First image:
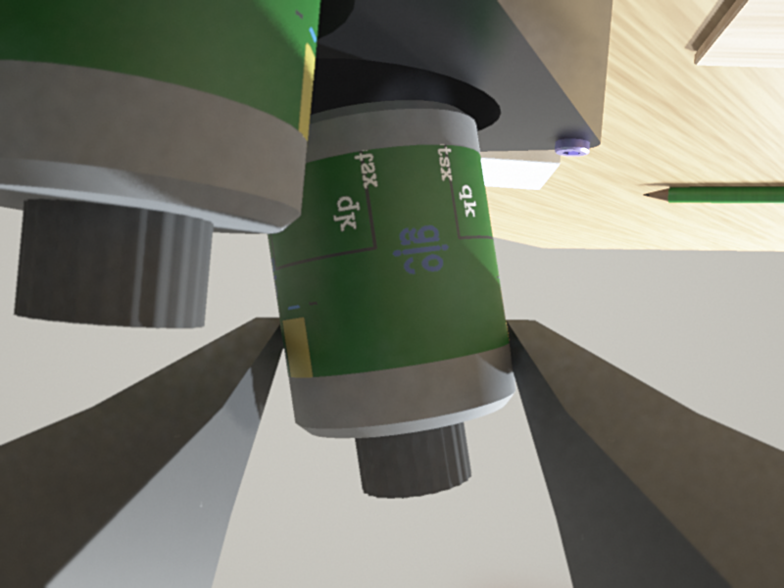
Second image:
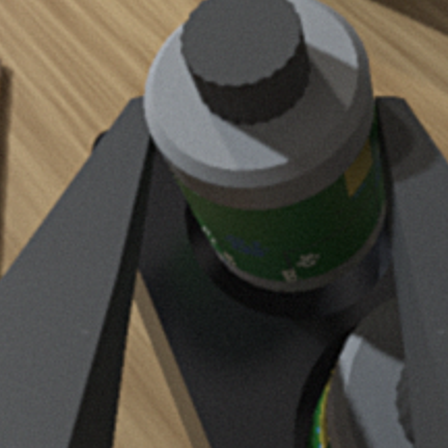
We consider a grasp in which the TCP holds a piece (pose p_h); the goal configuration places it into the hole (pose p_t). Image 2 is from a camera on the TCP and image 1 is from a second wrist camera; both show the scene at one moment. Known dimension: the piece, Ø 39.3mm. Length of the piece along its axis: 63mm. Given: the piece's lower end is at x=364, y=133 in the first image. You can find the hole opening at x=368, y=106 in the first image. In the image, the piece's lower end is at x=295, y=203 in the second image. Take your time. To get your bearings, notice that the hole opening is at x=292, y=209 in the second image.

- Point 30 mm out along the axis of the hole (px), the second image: x=306, y=141
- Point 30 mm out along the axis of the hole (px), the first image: x=353, y=271
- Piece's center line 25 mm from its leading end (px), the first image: x=385, y=271
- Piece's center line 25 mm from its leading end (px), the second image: x=277, y=147
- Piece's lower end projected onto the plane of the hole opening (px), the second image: x=293, y=213

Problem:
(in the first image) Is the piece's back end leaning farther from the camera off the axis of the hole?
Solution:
No

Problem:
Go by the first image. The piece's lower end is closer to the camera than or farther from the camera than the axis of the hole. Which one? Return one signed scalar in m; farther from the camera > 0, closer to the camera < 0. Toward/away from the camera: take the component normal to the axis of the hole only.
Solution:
-0.0010

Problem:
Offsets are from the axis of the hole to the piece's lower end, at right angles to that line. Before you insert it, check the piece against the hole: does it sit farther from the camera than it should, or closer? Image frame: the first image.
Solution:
Closer
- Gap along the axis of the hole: 0.0052 m

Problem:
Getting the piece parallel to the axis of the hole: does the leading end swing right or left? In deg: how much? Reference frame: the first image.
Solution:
13° right

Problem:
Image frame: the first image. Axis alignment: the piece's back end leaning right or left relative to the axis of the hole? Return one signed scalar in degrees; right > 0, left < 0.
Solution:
+13
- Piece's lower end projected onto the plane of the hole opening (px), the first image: x=367, y=104
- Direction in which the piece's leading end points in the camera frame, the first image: [-0.15, -0.99, 0.02]

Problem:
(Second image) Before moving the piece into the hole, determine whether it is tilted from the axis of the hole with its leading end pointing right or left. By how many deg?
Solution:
13° right
